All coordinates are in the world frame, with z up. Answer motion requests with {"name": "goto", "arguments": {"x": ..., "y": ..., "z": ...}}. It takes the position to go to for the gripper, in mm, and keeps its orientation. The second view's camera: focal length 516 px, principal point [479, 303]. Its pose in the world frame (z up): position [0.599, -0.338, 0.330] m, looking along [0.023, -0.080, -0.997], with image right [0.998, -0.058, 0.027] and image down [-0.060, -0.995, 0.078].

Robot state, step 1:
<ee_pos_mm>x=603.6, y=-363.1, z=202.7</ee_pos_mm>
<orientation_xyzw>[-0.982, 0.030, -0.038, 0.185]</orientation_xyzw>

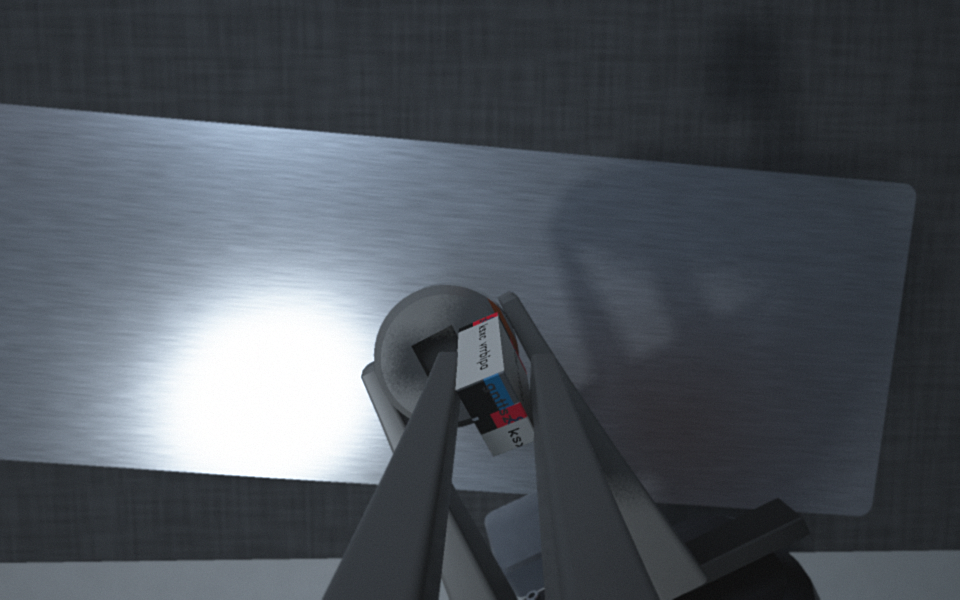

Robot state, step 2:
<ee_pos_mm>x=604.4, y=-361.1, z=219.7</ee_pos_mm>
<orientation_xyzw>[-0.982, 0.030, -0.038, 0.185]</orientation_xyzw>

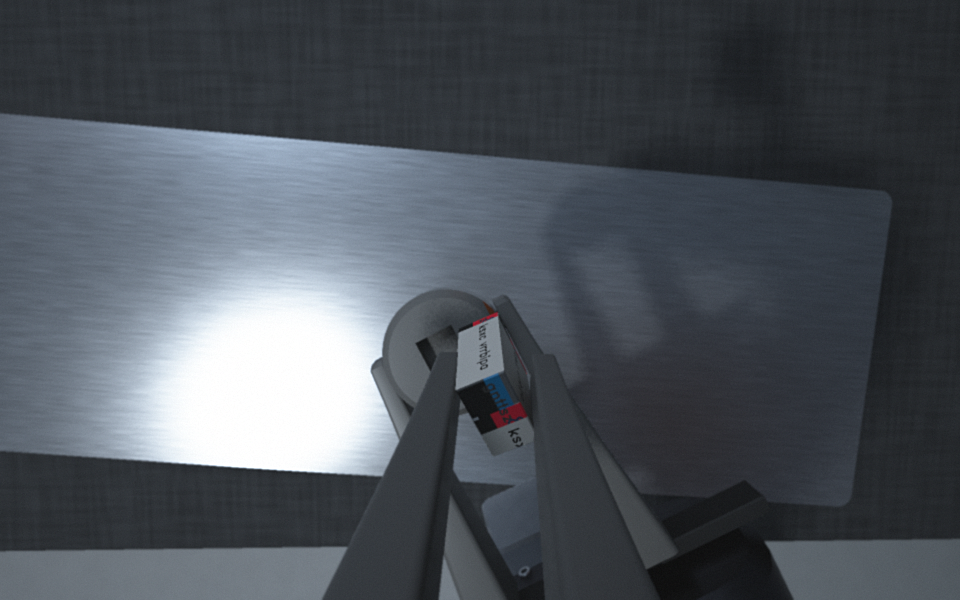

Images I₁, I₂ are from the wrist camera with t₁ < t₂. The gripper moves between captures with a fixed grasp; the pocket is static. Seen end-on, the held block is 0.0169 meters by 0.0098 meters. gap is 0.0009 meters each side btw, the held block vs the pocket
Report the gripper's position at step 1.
x=603.6, y=-363.1, z=202.7

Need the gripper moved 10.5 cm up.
{"name": "goto", "arguments": {"x": 604.4, "y": -361.1, "z": 324.7}}
